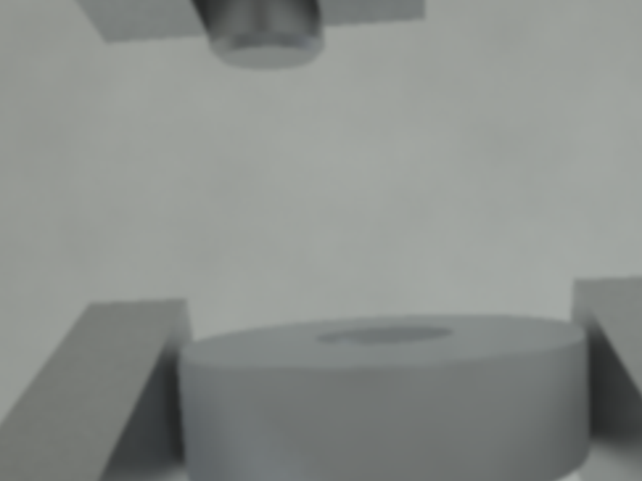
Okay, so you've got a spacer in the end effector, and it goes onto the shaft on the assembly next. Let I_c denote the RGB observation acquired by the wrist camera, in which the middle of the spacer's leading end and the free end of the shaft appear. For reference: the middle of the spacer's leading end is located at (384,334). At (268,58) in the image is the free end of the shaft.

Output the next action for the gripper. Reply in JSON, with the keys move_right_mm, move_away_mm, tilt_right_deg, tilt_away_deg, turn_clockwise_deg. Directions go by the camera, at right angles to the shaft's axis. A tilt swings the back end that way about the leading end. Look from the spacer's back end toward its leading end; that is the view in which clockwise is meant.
{"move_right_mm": -9.7, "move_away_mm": 0.3, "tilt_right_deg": 1, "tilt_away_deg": -2, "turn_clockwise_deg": 0}
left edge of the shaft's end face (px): (221,60)
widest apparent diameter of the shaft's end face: 95 px
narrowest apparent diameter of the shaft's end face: 23 px
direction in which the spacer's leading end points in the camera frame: [-0.04, -0.99, -0.11]
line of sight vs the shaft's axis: 76 degrees
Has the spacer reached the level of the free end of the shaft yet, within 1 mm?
no
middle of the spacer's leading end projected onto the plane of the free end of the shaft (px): (365,54)
